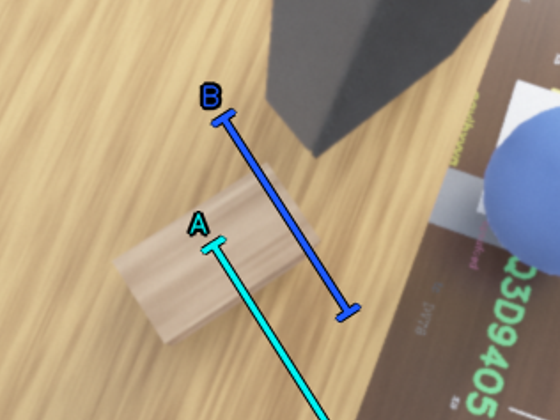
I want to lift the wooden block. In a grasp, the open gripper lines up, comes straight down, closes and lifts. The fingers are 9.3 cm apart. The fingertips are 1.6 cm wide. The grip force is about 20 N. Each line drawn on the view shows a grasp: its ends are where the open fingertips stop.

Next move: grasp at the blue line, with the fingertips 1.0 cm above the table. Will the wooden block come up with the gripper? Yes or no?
Yes
